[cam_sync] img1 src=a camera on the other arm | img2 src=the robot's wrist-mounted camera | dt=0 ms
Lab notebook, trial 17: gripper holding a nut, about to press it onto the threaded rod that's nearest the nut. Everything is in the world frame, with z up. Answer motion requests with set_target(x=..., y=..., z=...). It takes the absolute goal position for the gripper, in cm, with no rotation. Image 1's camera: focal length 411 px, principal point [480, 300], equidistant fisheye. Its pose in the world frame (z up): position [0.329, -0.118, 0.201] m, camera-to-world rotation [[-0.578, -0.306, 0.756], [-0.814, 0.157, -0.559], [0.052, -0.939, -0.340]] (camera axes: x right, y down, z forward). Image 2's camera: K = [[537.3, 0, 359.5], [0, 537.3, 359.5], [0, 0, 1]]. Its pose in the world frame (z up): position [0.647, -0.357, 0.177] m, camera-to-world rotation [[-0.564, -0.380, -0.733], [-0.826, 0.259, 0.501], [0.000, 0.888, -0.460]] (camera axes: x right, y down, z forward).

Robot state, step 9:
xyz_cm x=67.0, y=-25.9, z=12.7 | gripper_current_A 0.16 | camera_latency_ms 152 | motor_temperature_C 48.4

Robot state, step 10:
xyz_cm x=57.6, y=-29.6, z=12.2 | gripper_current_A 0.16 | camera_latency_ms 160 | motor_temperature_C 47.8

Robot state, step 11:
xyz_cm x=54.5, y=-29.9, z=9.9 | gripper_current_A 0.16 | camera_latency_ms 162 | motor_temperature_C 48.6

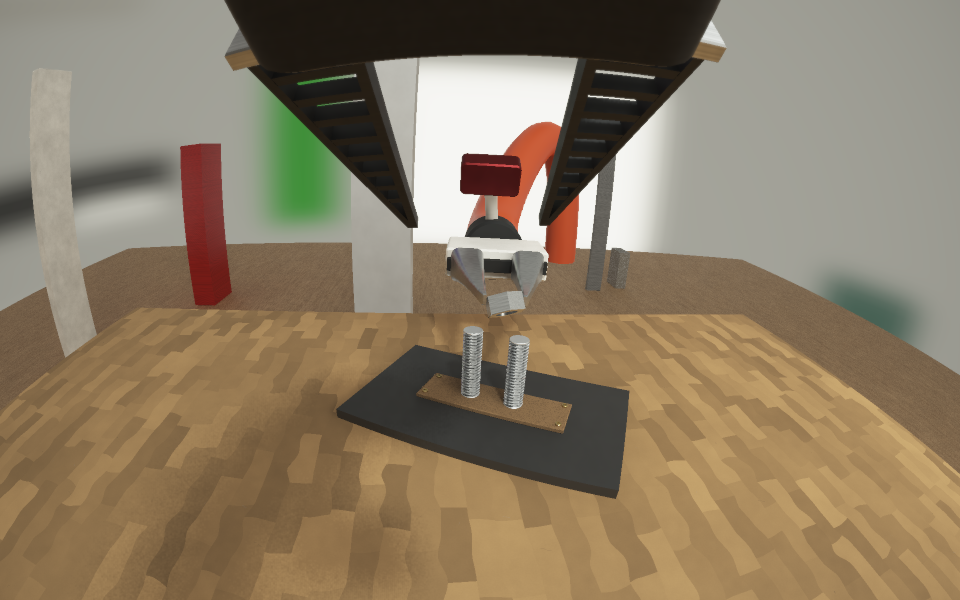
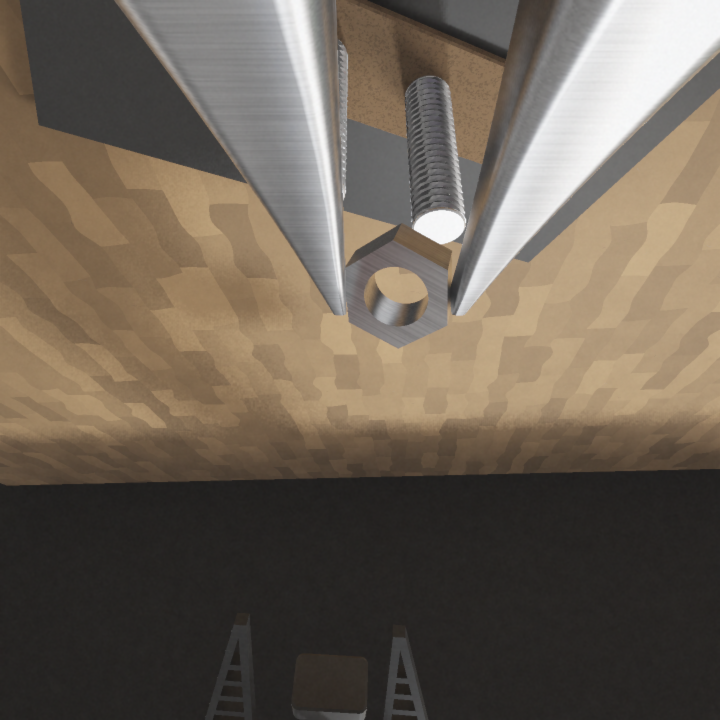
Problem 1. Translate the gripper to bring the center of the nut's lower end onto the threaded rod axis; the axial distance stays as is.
set_target(x=53.7, y=-30.7, z=9.9)
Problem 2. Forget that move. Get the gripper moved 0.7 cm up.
set_target(x=54.5, y=-29.9, z=10.6)
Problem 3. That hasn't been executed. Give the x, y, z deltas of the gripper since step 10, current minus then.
x=-3.1, y=-0.3, z=-2.3
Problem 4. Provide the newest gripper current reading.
0.16 A
